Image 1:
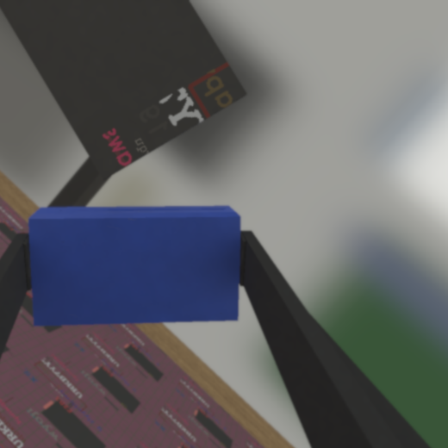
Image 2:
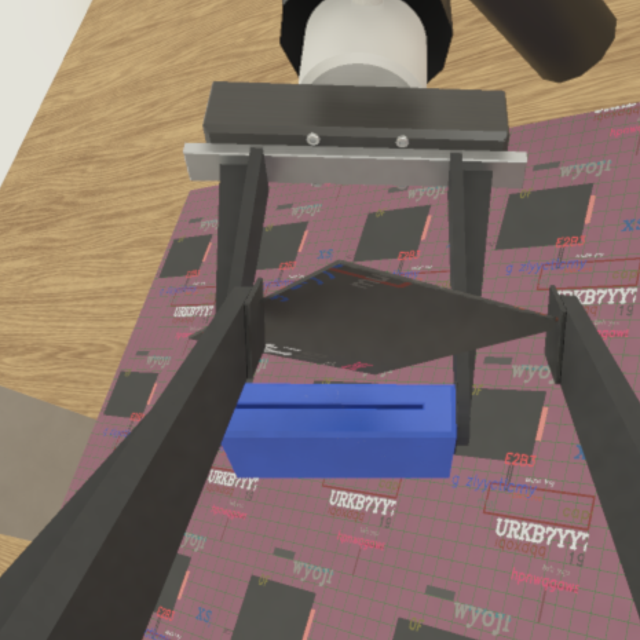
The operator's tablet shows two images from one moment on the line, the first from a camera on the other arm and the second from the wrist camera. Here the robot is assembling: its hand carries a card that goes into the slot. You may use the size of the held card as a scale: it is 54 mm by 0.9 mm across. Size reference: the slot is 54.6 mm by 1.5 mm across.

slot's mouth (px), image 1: (144, 209)
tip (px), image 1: (175, 137)
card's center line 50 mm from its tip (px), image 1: (96, 7)
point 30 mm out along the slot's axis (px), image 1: (143, 118)
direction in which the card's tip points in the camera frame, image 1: [0.52, 0.85, -0.04]
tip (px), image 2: (287, 356)
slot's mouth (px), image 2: (330, 405)
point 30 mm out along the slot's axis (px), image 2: (323, 360)
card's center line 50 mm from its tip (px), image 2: (375, 325)
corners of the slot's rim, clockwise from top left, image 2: (239, 403), (420, 404), (420, 408), (238, 407)
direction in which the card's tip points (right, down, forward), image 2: [-0.57, 0.20, 0.80]
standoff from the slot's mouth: 24.2 mm
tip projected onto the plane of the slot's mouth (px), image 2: (295, 393)
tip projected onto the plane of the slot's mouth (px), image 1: (175, 211)
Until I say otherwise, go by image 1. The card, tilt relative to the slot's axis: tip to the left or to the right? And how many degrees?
right, 31°
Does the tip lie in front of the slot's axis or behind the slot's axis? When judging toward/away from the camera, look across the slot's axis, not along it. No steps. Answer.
in front
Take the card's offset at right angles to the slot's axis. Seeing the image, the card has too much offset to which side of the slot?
The right
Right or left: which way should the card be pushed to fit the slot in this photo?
It should be pushed to the left.
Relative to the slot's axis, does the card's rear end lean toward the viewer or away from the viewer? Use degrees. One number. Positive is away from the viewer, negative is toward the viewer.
16
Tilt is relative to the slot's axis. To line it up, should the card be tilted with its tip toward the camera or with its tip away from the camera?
Tilt it 16° with its tip away from the camera.
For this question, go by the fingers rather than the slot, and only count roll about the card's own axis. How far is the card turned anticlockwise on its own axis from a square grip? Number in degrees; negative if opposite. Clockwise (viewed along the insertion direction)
-5
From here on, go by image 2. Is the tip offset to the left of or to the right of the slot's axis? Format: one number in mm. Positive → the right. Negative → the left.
-9.0
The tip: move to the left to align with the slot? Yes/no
no
